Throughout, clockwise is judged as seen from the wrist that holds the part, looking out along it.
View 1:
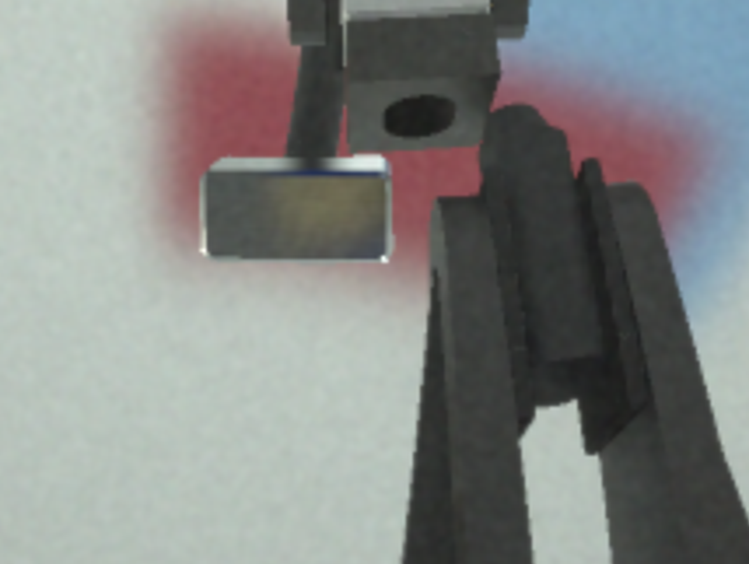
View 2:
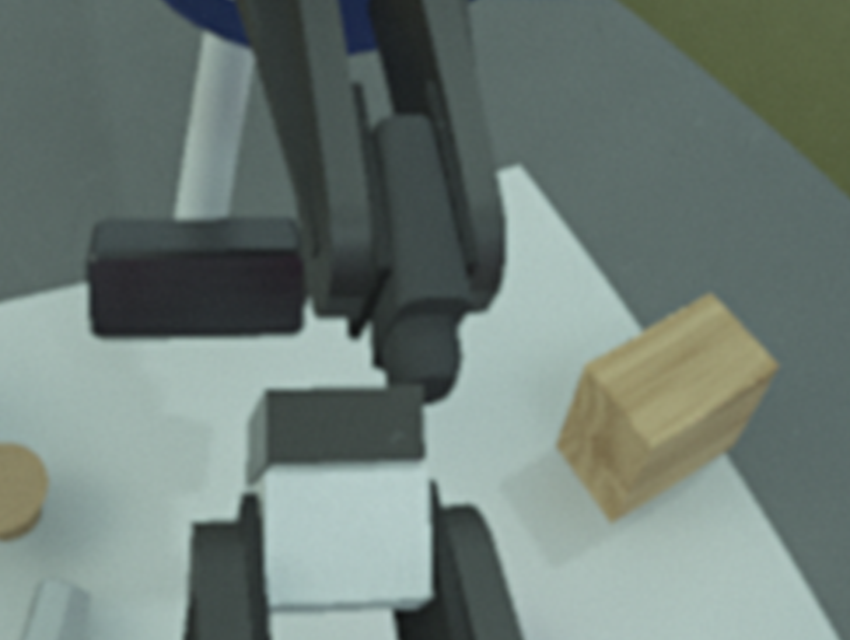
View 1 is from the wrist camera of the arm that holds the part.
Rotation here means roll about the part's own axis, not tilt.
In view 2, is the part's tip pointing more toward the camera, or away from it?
toward
